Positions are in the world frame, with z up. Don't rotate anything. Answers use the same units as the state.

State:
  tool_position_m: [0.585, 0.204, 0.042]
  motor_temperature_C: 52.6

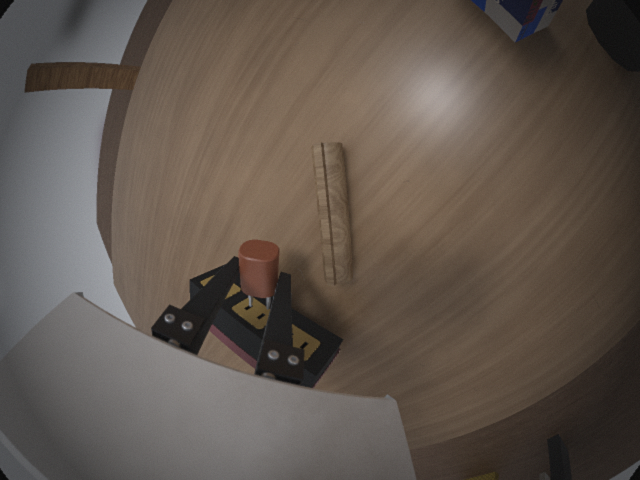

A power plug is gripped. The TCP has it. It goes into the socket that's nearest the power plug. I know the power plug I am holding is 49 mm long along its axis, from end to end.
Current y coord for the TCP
0.204
